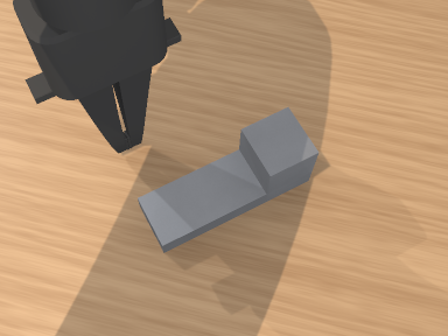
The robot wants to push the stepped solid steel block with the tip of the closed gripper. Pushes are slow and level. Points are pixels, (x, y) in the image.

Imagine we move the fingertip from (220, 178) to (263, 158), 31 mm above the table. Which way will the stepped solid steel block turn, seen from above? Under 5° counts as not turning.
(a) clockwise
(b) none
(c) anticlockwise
b
